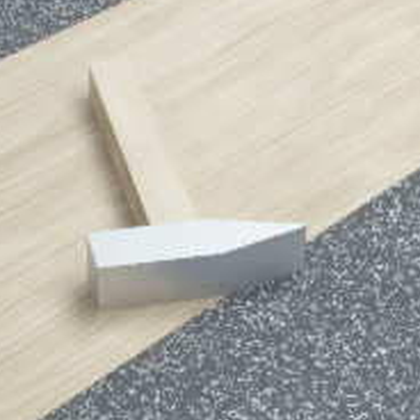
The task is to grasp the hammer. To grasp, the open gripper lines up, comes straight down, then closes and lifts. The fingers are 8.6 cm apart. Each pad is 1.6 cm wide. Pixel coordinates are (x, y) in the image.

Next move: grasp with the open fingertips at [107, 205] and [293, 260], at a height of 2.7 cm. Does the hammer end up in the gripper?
No.
